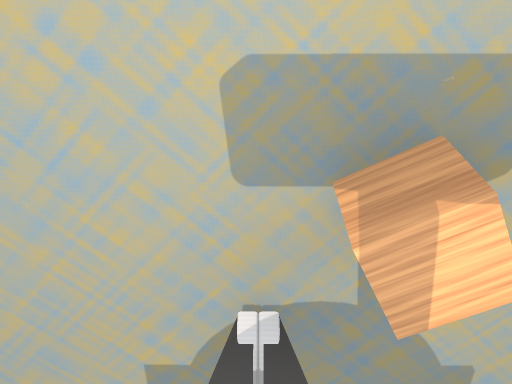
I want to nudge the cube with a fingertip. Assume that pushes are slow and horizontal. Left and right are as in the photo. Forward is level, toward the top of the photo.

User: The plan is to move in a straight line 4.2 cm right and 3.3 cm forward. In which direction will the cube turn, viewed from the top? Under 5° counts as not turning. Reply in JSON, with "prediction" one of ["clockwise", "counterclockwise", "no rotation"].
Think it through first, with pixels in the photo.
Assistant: The push goes from (258, 320) to (414, 230).
In the photo, it goes mostly right.
The center of mass is at (420, 234). Projected to the push's height, it's at (409, 213).
The push's line passes below the center of mass.
Pushing right, below the center of mass, turns it counterclockwise.
Answer: {"prediction": "counterclockwise"}
